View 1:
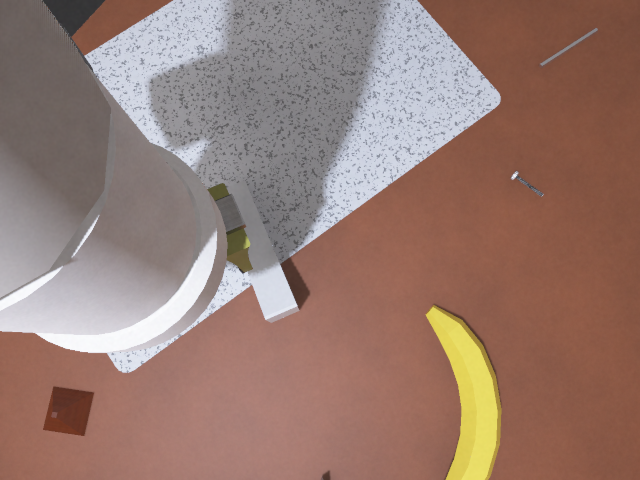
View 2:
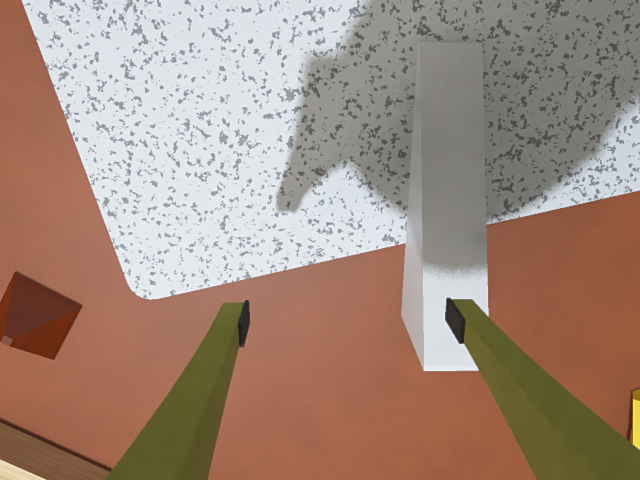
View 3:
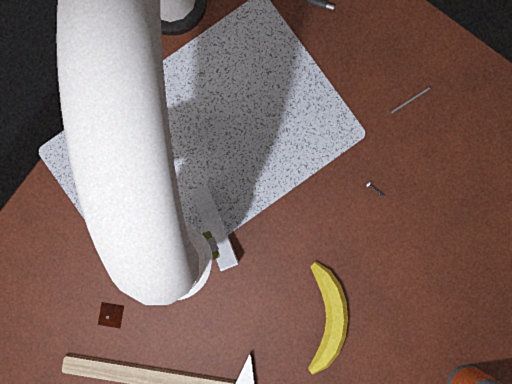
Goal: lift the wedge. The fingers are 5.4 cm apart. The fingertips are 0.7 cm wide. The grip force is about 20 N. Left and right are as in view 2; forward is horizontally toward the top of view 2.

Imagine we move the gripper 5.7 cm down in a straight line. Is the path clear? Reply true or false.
false
